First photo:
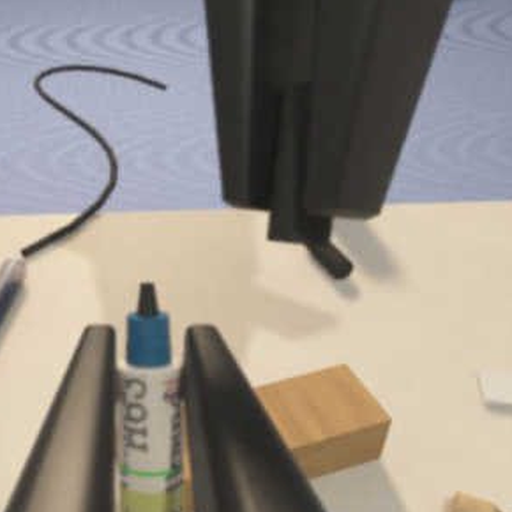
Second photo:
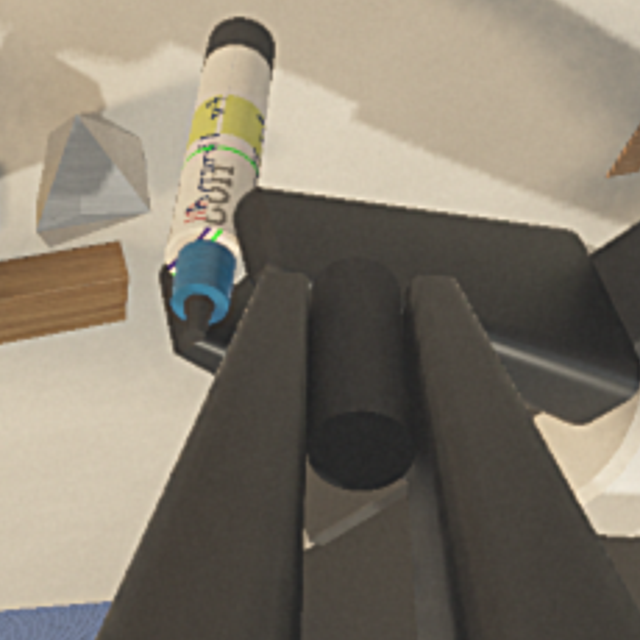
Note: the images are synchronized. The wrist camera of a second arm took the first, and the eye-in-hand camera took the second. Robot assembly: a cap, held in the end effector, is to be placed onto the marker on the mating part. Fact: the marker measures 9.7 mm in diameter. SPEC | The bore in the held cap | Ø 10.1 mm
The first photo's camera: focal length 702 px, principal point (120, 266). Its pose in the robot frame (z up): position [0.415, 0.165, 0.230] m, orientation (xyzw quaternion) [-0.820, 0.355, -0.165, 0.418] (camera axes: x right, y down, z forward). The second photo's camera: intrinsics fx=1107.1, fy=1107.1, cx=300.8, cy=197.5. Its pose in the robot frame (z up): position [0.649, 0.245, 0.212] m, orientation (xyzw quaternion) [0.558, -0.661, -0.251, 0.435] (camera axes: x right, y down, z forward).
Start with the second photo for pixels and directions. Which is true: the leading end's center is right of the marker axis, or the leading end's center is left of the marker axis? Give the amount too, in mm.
right, 22.0 mm
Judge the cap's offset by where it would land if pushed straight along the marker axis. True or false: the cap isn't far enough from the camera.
True
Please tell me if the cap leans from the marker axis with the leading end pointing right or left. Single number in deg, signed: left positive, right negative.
1
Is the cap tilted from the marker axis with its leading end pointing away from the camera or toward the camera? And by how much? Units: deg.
away, 8°
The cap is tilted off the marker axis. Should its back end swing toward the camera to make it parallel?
no
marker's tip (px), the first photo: (147, 283)
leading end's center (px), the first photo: (297, 244)
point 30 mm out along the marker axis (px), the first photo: (143, 131)
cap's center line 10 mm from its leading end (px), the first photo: (303, 191)
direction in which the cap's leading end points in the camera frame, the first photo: [-0.10, 0.99, 0.08]
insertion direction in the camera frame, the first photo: [0.03, 0.99, 0.16]
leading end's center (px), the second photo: (355, 293)
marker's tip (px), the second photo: (194, 335)
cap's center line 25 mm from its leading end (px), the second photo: (359, 423)
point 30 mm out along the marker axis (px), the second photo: (166, 506)
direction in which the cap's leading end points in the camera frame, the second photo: [0.02, -0.52, 0.86]
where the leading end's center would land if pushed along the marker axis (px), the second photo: (355, 253)
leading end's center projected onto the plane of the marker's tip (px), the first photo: (297, 284)
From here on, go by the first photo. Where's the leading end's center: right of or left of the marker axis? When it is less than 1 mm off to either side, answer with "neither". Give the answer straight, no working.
right
